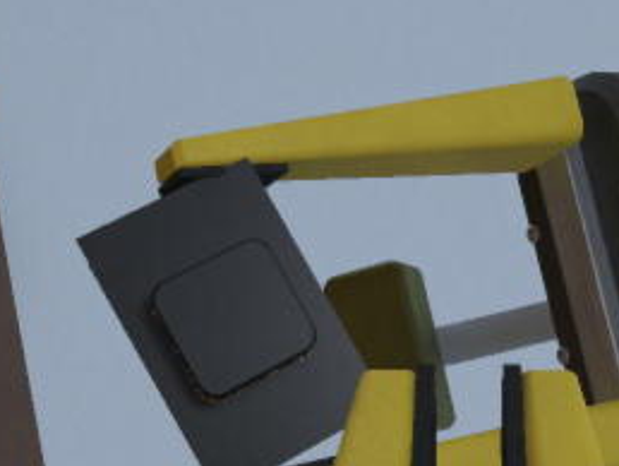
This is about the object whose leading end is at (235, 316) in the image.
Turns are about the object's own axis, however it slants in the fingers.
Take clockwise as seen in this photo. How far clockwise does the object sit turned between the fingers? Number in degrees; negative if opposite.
-17
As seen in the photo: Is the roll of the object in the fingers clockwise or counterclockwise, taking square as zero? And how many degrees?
counterclockwise, 17°
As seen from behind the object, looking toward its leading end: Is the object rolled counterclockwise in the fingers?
no
